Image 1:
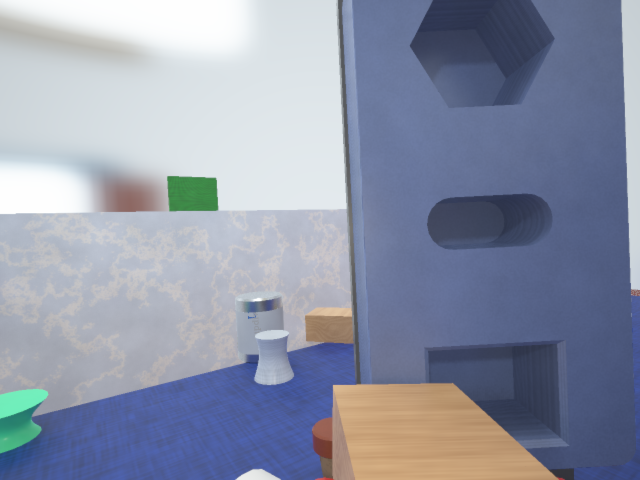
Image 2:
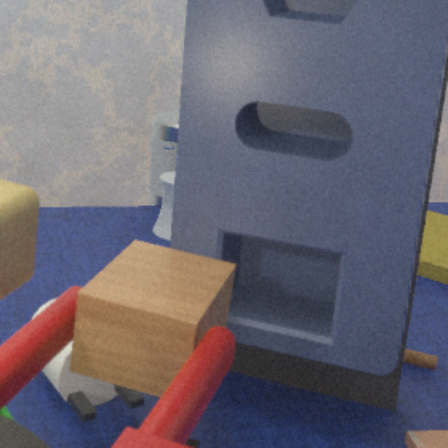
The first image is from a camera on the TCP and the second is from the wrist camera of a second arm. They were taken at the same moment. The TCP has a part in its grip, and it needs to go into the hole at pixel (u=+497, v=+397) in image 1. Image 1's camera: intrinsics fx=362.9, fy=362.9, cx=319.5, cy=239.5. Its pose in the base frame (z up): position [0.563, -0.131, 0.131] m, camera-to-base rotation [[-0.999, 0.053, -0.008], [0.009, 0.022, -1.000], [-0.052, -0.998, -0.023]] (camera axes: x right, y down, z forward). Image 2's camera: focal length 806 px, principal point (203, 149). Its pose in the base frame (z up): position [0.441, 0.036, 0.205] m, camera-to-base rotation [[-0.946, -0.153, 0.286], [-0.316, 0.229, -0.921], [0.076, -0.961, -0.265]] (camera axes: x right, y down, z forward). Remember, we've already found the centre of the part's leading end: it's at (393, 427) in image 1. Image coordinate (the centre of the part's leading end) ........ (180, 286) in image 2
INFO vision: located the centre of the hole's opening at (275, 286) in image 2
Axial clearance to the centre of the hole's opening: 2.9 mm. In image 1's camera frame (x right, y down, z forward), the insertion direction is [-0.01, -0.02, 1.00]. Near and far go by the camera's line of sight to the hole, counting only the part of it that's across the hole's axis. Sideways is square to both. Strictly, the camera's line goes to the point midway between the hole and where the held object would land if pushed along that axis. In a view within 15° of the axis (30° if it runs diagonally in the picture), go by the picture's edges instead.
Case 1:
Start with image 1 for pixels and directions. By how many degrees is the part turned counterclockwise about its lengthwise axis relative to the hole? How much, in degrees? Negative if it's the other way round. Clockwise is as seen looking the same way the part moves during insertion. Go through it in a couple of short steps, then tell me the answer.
Across its leading end, its midline runs from (332, 428) to (452, 425)
Matched to the hole, that would run from (332, 432) to (452, 422)
So it's rolled about 3° clockwise
Answer: -3
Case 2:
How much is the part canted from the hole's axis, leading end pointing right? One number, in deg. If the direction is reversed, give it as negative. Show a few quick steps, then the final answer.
Leading end at (393, 427)
20 mm back along its center line: (409, 459)
If it were straight, that would be at (406, 461)
The difference has a component of 3.6 px right
At about 3.21 px/mm, that's 3.6 / 3.21 = 1.1 mm
Its back end leans asin(1.1 / 20) = 3° that way, so its leading end points left
Answer: -3
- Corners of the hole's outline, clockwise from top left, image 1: (429, 352), (560, 345), (564, 441), (434, 448)
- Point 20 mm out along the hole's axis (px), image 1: (528, 425)
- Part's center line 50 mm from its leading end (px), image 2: (139, 337)
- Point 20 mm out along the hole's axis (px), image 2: (263, 306)
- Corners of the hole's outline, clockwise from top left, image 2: (222, 234), (340, 257), (329, 339), (215, 314)
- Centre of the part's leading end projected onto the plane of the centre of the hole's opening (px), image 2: (182, 283)
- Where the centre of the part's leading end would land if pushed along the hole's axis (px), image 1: (391, 423)
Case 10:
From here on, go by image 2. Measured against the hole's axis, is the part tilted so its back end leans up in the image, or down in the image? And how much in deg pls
Up, 1°
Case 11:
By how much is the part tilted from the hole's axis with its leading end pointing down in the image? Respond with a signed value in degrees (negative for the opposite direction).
1
